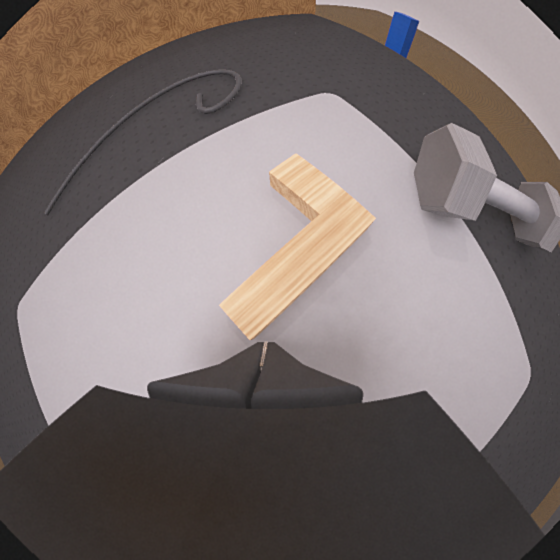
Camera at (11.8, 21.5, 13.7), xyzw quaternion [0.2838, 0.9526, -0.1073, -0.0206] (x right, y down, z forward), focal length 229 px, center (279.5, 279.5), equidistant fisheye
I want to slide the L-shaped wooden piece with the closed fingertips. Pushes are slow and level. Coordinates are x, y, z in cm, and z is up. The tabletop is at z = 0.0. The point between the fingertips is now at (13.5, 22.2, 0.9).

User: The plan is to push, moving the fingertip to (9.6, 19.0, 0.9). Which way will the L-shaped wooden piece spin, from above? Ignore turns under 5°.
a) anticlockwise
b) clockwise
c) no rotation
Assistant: b

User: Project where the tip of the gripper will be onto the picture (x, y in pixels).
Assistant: (292, 271)
